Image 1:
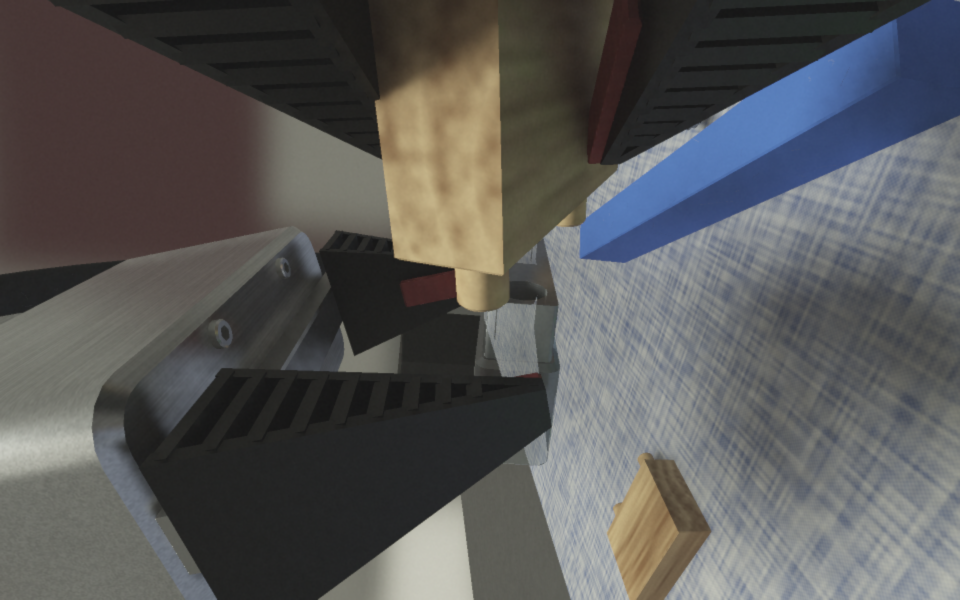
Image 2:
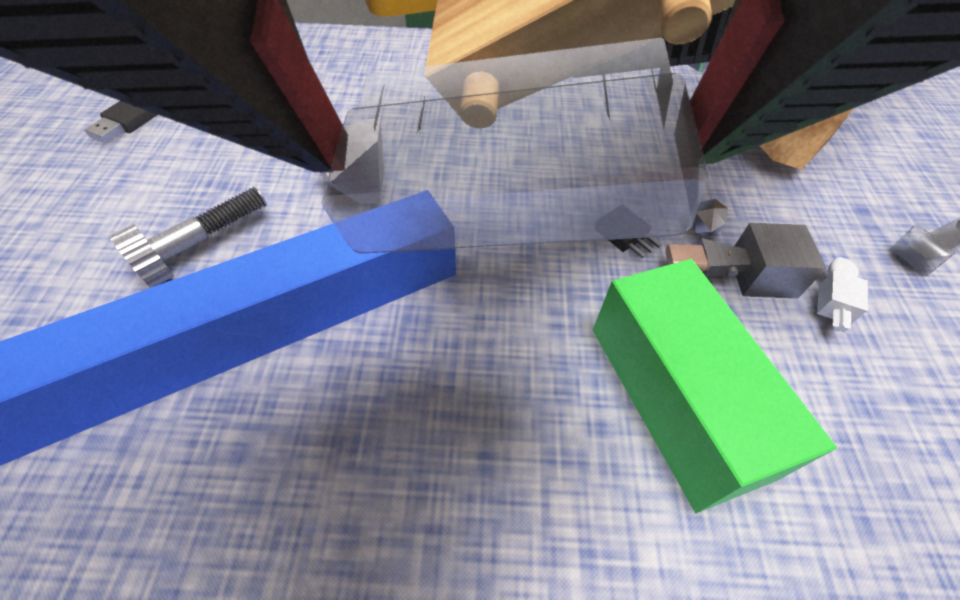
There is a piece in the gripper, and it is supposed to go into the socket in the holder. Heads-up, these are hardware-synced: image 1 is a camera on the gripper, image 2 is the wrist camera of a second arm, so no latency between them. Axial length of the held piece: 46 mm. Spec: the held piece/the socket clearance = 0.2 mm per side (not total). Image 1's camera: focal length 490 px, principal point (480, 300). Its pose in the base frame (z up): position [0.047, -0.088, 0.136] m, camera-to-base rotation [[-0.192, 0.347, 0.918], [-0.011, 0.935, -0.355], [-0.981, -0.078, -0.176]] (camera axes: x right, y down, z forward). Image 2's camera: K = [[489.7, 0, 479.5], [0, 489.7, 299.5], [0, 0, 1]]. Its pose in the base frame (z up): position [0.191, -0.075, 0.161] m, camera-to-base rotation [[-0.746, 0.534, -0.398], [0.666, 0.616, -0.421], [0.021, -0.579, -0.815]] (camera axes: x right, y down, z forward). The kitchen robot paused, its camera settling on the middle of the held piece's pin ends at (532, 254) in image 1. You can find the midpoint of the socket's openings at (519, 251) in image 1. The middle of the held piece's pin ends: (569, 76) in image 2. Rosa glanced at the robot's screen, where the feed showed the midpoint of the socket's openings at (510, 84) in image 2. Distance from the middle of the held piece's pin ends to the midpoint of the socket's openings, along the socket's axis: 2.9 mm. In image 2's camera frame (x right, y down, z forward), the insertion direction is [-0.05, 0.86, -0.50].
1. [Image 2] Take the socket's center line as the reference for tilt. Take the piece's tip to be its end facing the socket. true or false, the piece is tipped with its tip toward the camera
false

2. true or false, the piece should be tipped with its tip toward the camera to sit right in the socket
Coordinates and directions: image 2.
true

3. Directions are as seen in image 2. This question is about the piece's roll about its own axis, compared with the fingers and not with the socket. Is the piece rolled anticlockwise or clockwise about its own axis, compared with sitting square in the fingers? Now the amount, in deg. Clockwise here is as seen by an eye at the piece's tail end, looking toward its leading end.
clockwise, 23°

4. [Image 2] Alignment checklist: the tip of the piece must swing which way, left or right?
right

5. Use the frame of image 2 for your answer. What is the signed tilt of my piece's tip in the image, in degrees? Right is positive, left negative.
-2°

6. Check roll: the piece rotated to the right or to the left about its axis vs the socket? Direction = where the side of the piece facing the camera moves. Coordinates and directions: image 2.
left

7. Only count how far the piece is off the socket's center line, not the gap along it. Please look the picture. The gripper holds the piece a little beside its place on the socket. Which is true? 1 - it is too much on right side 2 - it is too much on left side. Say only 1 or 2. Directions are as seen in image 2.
1

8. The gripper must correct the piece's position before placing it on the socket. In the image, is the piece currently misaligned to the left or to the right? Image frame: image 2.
To the right

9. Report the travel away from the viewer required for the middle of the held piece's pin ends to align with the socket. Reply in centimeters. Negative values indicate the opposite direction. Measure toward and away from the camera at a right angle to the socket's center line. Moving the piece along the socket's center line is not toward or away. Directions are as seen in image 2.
-0.1

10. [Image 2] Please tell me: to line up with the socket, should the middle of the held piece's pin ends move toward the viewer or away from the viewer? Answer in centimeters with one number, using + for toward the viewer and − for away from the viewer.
0.1
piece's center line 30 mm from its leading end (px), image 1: (534, 68)
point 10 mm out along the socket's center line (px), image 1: (524, 201)
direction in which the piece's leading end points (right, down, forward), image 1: [0.04, 0.89, 0.45]
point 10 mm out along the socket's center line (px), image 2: (511, 50)
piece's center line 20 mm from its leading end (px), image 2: (570, 4)
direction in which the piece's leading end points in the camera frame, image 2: [-0.08, 0.91, -0.42]
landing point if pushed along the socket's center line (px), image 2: (570, 87)
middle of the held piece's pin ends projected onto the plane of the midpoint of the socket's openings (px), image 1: (531, 270)
